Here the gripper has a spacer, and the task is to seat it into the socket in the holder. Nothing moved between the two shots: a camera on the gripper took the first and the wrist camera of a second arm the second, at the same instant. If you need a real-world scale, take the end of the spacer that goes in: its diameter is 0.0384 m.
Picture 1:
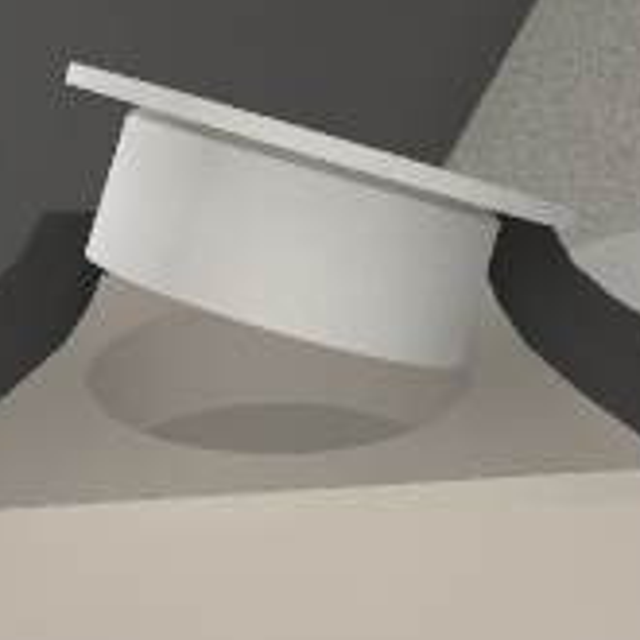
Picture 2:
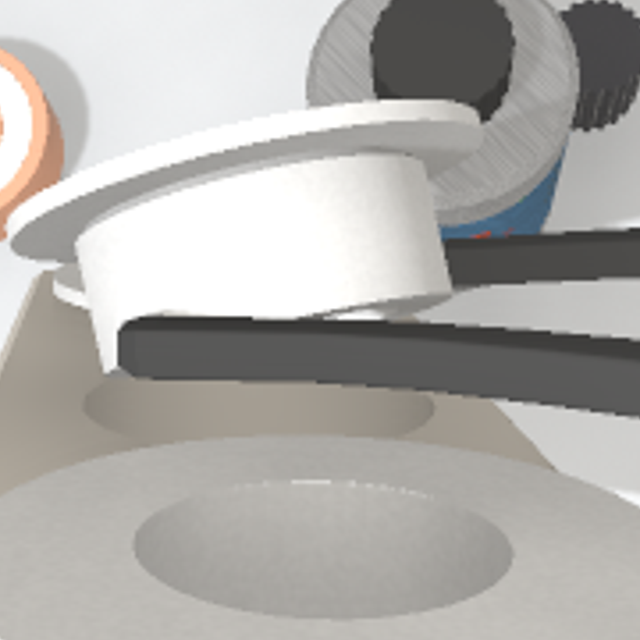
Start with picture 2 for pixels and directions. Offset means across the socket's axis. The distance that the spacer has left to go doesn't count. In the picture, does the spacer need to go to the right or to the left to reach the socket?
It needs to go to the left.

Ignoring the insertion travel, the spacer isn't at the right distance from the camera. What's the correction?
Move it farther from the camera.

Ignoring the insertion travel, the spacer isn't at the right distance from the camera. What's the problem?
It's too close to the camera.

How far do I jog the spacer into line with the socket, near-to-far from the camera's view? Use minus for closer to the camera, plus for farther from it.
+0.7 mm

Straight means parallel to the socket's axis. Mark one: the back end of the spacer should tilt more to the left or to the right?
right

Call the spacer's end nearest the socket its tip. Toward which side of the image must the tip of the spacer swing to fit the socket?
Left

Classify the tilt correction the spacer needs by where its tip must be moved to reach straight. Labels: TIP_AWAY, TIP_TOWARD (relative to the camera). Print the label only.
TIP_AWAY

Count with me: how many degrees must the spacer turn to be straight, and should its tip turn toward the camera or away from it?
17 degrees, away from the camera.

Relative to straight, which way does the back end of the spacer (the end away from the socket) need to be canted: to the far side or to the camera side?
Camera side
